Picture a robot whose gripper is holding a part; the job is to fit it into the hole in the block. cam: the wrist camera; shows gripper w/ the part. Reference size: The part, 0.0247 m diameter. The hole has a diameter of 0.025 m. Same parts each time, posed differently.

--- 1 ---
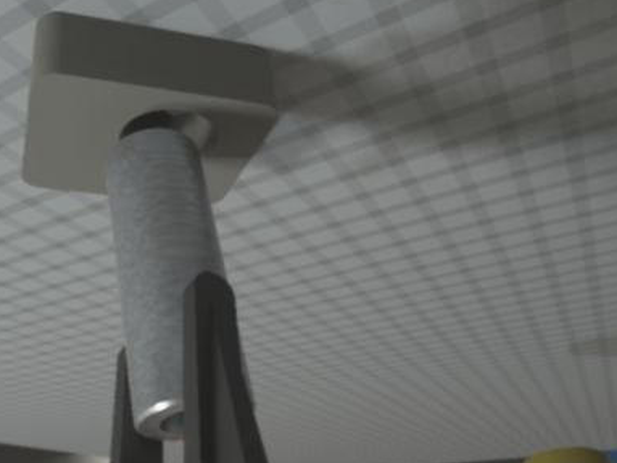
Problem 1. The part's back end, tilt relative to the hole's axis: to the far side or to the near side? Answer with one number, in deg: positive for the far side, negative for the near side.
-9
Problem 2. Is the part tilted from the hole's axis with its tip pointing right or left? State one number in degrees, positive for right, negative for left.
-7
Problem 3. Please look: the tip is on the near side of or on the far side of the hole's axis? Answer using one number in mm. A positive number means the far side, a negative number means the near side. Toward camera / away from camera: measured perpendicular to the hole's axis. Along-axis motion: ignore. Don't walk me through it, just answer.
-5.7
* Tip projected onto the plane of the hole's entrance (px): (151, 127)
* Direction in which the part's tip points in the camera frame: [-0.14, -0.83, 0.54]
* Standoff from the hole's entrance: 11.0 mm

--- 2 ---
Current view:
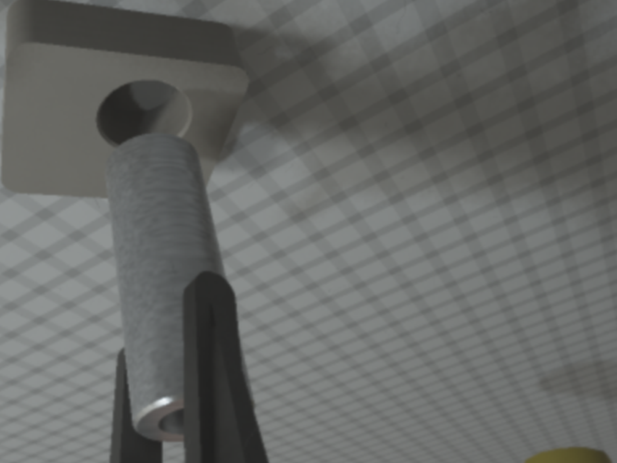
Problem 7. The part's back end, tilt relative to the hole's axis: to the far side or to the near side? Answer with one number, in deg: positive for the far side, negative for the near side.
0
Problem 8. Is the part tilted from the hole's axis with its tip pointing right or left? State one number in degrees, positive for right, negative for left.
0
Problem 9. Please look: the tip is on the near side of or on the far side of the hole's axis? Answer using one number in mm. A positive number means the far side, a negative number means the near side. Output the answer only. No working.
-0.1
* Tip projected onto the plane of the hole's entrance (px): (144, 118)
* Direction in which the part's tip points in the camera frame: [-0.14, -0.81, 0.57]
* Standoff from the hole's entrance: 19.0 mm

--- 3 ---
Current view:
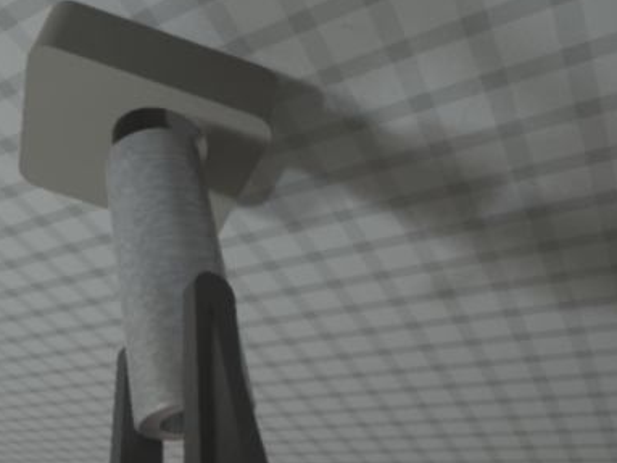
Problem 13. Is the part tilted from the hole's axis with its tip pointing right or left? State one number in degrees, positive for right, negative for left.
-20
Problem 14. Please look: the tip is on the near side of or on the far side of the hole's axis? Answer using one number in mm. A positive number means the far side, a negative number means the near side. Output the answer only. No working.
-1.8
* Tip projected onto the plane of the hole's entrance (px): (159, 140)
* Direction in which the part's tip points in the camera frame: [-0.14, -0.83, 0.54]
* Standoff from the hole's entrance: 8.3 mm

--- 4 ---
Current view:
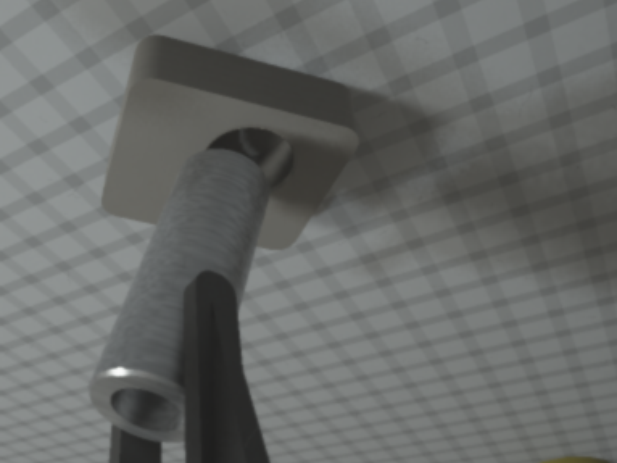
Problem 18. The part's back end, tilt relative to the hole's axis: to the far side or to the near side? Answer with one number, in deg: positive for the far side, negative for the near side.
-6
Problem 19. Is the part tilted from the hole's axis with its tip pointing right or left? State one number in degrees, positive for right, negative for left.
12
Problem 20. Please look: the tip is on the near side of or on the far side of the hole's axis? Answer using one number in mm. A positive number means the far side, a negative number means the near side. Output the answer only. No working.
-4.8
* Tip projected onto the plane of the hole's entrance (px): (223, 151)
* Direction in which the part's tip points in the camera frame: [0.27, -0.71, 0.66]
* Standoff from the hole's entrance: 13.7 mm
